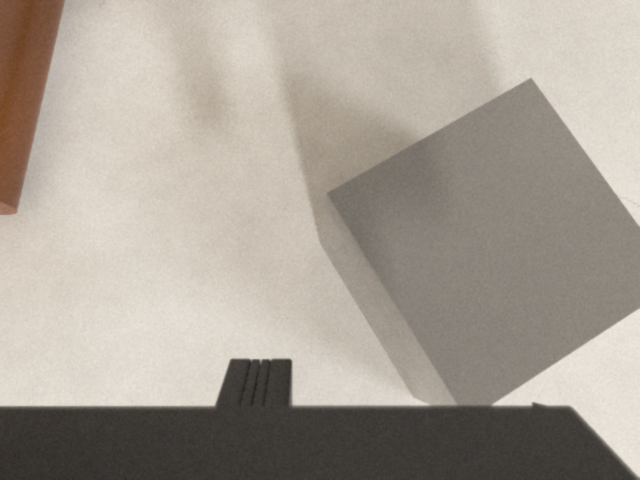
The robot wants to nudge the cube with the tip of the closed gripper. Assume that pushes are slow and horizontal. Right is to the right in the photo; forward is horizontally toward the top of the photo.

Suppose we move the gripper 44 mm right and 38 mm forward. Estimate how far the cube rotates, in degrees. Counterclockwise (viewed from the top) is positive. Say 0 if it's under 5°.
-25

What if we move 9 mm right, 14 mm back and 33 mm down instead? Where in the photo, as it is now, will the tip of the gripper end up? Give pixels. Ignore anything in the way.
[303, 428]

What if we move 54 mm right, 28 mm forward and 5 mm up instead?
[501, 258]
